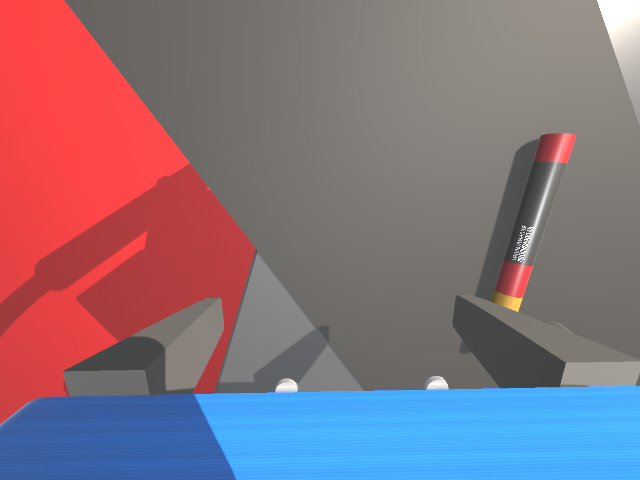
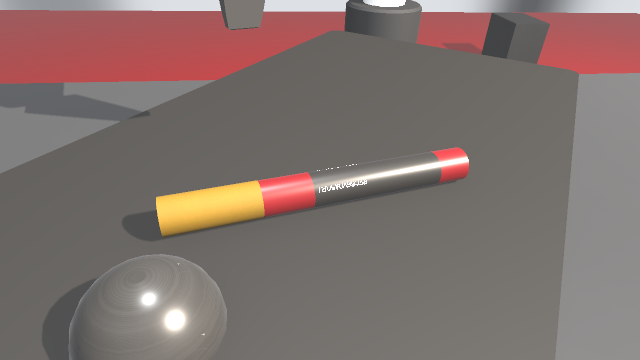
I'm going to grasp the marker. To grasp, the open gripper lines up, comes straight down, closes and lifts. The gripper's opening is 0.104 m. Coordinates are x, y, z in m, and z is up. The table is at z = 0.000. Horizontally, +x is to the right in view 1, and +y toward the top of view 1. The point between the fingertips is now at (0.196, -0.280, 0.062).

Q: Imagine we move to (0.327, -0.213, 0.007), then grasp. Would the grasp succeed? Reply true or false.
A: true

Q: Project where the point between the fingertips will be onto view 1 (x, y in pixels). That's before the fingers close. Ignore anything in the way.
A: (547, 164)

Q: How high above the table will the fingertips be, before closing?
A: 0.007 m
